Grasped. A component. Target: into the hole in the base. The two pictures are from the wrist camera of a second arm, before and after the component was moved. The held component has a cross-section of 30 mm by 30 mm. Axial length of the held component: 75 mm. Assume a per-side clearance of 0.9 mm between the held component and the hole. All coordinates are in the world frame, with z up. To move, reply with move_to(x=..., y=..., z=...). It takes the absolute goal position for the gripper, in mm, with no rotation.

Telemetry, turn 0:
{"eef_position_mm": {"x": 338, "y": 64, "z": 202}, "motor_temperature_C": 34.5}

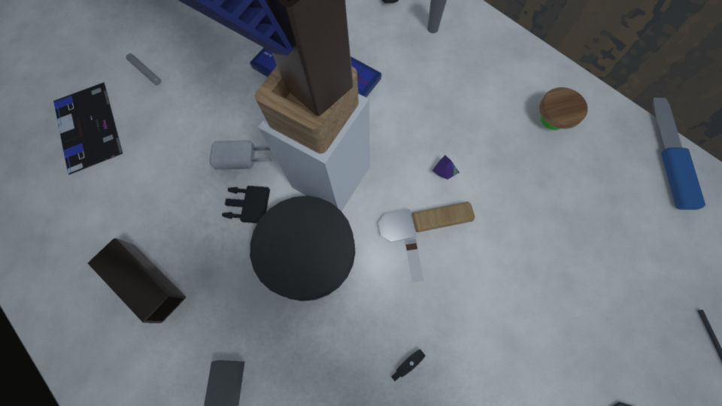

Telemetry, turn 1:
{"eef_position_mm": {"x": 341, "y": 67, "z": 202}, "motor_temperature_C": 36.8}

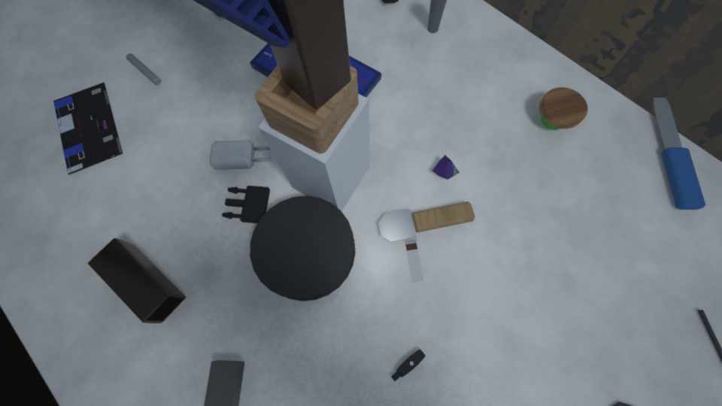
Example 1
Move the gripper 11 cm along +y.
move_to(x=341, y=177, z=202)
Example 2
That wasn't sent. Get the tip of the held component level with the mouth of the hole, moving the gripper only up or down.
move_to(x=341, y=67, z=195)
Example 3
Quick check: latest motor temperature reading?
36.8 C
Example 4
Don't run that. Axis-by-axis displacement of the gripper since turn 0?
{"x": 3, "y": 3, "z": 0}
